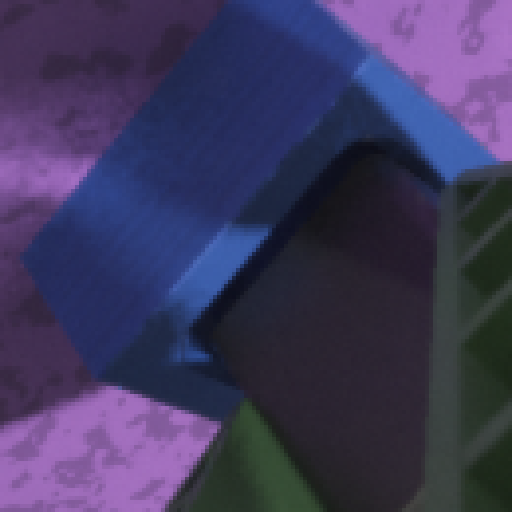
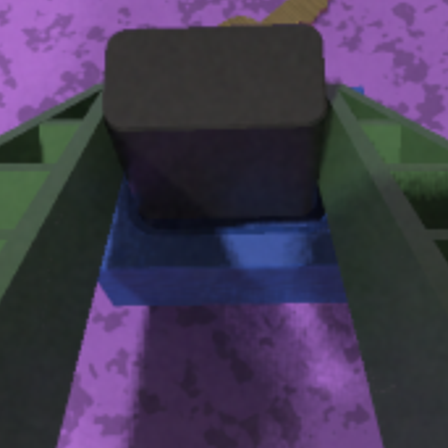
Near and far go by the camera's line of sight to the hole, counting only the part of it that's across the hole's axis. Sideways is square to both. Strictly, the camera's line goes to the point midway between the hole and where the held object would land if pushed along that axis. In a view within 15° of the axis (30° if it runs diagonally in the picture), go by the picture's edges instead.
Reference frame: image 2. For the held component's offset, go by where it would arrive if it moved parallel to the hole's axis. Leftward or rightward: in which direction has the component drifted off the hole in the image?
Leftward
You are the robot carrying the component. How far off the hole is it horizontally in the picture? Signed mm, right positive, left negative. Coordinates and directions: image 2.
-1.0 mm
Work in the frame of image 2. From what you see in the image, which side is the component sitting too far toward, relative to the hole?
The left
